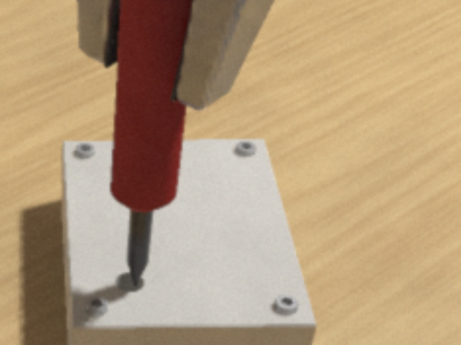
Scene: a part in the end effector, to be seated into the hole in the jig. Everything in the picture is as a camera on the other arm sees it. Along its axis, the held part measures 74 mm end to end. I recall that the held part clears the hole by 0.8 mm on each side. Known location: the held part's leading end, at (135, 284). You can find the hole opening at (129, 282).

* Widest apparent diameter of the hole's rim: 29 px
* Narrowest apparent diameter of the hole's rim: 20 px
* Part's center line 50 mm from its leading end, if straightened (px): (152, 89)
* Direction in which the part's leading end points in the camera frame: [0.03, 0.72, 0.69]
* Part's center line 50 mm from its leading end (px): (152, 89)
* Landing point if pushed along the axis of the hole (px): (135, 285)
